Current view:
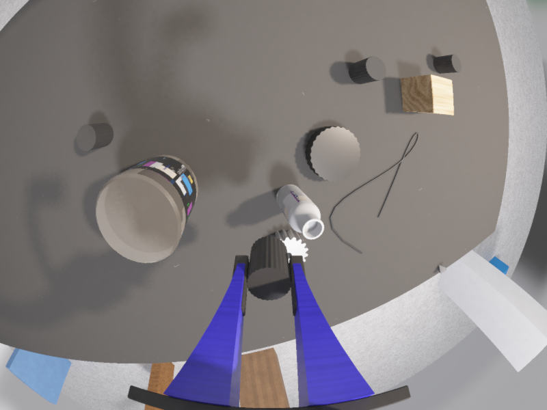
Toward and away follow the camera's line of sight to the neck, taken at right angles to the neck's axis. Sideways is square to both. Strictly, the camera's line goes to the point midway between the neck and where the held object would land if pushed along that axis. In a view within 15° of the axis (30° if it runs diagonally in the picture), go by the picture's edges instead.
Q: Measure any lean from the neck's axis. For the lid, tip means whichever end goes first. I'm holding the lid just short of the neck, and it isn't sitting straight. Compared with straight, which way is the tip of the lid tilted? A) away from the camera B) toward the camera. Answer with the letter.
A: A
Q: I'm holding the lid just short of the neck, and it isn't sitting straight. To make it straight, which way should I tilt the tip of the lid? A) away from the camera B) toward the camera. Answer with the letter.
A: B
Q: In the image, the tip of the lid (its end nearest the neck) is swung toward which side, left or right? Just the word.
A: right
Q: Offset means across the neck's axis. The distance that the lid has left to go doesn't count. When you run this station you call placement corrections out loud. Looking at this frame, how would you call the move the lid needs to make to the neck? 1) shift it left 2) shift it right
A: 2
